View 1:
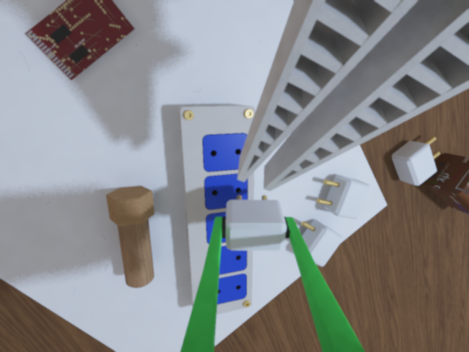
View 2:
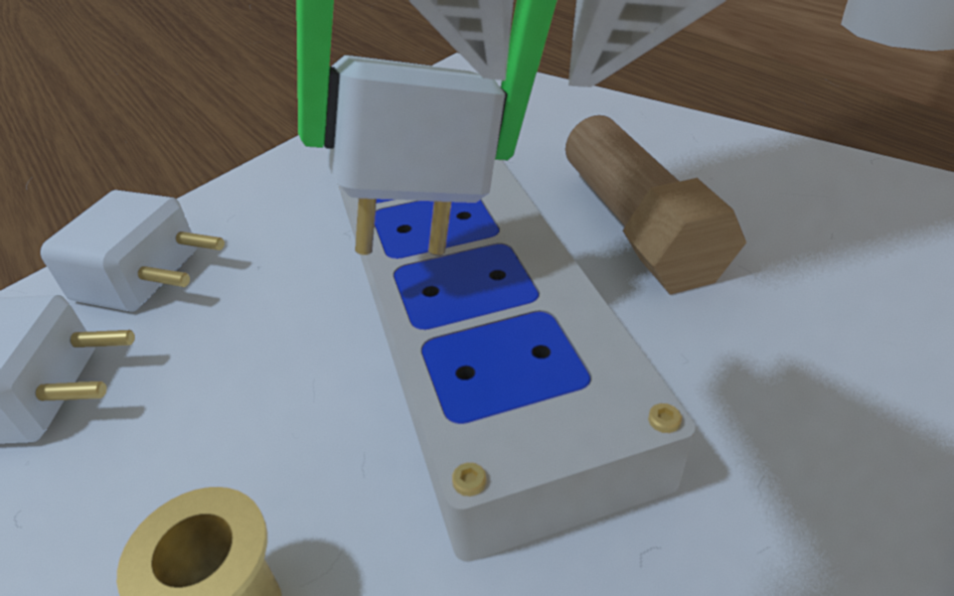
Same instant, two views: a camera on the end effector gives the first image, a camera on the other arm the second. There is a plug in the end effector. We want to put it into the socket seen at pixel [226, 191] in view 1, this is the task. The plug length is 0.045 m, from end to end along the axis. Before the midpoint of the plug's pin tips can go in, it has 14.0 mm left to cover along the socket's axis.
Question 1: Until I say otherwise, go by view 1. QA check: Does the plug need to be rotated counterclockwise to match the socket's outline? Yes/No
No
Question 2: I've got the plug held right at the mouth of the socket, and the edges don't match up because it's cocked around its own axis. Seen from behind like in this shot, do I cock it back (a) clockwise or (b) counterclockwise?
a
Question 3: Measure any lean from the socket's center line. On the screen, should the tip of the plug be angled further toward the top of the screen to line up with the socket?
No
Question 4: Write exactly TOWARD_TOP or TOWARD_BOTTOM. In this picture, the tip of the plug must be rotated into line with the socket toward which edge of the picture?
TOWARD_BOTTOM
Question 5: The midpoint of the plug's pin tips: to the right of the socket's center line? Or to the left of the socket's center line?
Right
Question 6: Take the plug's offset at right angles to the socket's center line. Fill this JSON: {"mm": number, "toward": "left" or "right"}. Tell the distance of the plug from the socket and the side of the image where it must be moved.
{"mm": 15.7, "toward": "left"}
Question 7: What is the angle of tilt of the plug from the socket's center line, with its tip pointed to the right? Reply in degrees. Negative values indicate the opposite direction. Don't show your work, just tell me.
15.6
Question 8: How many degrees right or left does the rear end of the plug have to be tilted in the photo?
15.6° right.
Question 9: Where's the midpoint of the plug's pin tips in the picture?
(251, 196)
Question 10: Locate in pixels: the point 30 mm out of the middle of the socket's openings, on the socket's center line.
(237, 206)
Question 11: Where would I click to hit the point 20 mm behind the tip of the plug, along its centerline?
(253, 213)
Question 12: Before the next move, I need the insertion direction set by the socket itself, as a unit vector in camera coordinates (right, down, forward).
[-0.28, -0.28, 0.92]
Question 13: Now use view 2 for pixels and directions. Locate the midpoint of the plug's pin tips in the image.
(400, 253)
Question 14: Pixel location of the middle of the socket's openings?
(464, 283)
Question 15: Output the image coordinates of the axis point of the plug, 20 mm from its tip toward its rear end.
(408, 175)
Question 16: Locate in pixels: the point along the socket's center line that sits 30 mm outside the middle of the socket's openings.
(456, 187)
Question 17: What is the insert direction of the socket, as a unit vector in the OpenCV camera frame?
[0.04, 0.75, 0.66]
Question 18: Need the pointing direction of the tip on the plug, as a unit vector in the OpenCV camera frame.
[-0.14, 0.91, 0.39]
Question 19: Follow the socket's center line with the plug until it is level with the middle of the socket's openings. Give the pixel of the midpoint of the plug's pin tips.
(407, 295)
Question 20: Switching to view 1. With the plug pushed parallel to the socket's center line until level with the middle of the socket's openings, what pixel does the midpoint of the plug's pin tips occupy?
(245, 190)
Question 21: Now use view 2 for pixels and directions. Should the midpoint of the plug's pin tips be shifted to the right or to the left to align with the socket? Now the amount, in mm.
15.6 mm right
